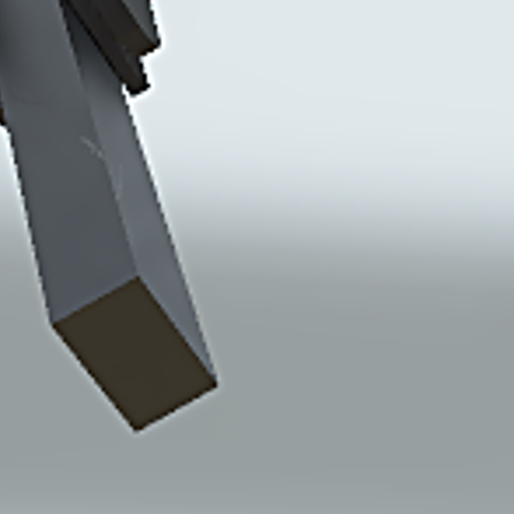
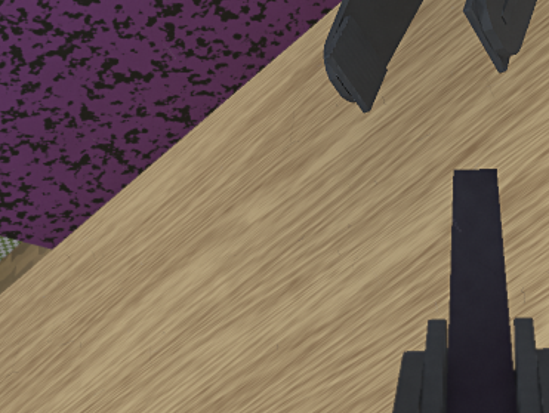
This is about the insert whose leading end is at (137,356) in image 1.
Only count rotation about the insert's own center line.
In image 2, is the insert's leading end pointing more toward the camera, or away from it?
Away
